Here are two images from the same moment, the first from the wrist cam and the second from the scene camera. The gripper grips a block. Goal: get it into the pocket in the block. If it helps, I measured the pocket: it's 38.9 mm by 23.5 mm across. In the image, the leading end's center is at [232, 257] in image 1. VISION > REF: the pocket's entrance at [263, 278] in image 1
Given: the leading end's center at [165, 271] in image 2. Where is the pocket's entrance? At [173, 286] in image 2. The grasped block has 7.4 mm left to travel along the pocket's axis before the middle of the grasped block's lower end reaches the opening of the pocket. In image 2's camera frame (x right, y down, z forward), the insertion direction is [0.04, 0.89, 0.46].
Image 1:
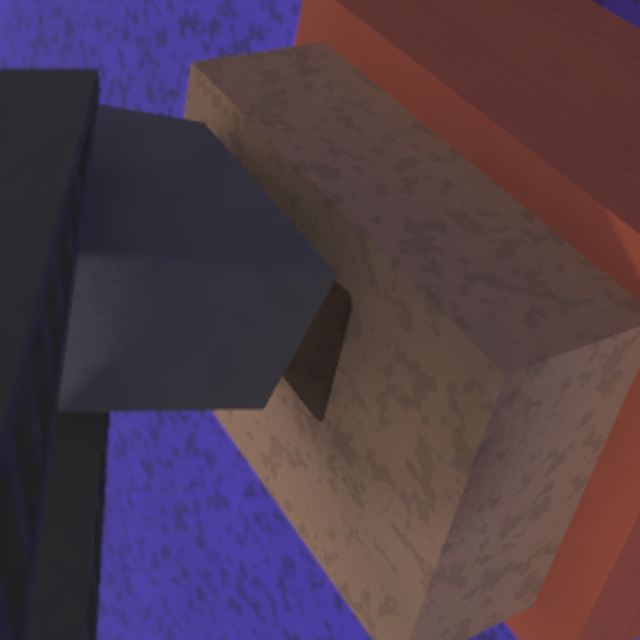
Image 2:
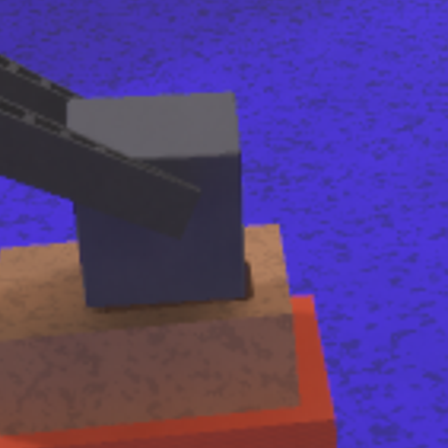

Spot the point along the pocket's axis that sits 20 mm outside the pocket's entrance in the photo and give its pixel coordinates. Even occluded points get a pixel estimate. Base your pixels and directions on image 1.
[142, 310]

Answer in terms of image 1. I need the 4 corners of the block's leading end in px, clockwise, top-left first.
[203, 123], [337, 275], [263, 408], [147, 242]

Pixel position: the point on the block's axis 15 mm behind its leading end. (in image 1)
[143, 249]

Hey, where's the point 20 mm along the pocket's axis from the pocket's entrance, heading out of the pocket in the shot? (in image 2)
[165, 211]

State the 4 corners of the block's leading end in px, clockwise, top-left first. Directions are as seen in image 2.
[87, 245], [239, 236], [245, 297], [87, 307]

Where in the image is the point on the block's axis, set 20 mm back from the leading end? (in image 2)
[159, 208]

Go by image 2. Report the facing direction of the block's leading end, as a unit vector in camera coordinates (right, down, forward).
[-0.04, 0.70, 0.71]

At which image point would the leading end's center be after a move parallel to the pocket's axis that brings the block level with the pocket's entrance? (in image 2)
[168, 298]

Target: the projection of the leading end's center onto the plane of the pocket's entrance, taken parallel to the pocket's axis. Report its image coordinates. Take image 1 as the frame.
[276, 246]

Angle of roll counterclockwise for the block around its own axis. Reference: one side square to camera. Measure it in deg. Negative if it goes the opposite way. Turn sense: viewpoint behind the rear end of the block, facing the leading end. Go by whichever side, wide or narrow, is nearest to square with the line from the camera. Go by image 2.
-1

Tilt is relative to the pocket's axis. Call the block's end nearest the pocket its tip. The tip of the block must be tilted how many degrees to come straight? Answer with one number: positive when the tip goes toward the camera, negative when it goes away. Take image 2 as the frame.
+19°

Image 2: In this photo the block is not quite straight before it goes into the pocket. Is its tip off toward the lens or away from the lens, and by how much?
Away from the lens, 19°

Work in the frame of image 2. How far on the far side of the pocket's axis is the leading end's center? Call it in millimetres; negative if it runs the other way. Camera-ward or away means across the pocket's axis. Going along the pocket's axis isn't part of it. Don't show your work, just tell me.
-6.9

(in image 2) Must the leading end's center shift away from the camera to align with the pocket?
yes

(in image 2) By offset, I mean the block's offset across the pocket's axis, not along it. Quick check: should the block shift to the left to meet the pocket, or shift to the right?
It should shift to the right.

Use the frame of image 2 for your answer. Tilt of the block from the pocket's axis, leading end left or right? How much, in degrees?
1° left

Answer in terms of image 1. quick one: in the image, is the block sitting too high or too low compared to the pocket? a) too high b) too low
a
